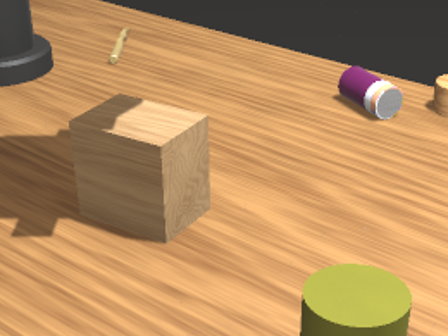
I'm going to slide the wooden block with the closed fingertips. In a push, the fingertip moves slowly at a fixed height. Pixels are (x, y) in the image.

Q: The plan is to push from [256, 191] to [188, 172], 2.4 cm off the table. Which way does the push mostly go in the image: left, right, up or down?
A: left

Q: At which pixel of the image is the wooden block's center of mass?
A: [142, 166]

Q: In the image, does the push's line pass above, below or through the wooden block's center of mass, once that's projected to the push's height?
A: Above it

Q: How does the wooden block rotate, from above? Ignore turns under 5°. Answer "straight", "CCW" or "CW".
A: CCW
